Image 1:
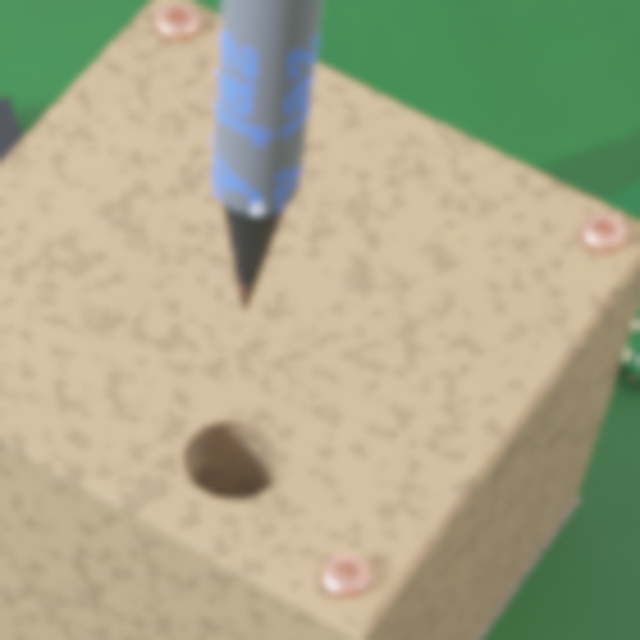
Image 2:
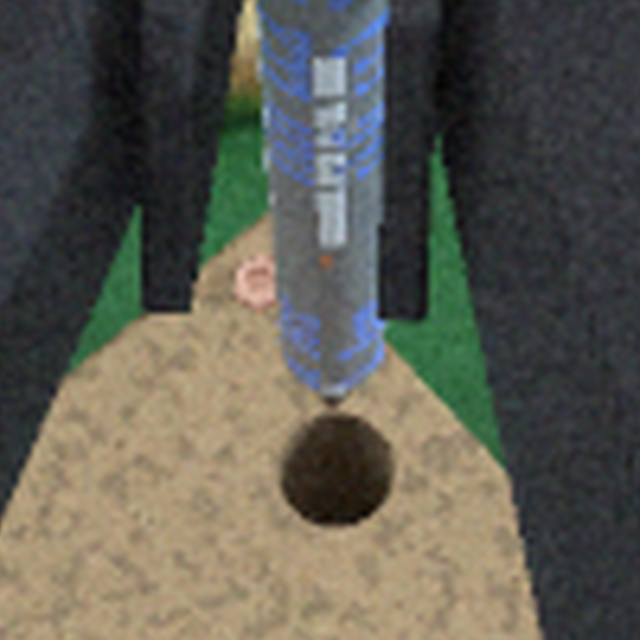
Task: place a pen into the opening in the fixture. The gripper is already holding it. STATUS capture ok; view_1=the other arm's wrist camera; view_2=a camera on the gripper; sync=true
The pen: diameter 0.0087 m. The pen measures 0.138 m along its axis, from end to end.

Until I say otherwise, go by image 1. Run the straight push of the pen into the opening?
Yes. It's lined up and straight, so guide it straight in.
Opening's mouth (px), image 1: x=232, y=460
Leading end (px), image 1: x=244, y=306
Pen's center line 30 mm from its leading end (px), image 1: x=265, y=75
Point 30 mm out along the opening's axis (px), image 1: x=250, y=270
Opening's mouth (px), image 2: x=336, y=470
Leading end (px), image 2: x=334, y=404
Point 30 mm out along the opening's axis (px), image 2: x=333, y=374
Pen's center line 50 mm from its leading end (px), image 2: x=329, y=204
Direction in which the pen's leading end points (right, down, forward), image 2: [-0.06, 0.41, 0.91]
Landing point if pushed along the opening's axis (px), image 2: x=336, y=478
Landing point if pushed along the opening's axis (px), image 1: x=230, y=454
